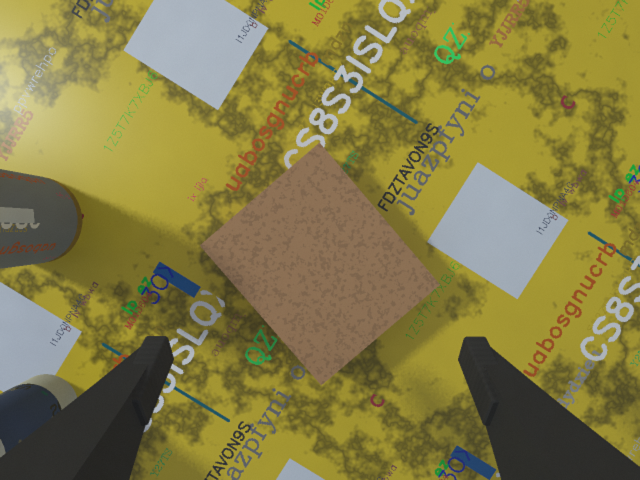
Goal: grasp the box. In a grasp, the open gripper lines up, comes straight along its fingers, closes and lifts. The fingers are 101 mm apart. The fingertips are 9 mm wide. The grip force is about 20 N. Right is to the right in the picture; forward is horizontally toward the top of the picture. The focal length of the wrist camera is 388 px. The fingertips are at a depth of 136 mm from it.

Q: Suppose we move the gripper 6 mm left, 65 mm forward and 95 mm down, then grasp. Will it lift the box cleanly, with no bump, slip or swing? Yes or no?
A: No

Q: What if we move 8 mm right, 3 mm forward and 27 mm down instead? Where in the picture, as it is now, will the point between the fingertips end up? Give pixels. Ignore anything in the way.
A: [336, 321]

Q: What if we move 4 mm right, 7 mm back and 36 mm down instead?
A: [325, 339]

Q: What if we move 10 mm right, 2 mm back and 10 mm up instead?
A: [345, 362]

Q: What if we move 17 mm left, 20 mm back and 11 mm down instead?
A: [272, 390]

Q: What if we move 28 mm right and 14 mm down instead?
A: [388, 336]

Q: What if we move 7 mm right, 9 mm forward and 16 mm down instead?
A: [333, 313]

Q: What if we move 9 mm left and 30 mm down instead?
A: [295, 327]
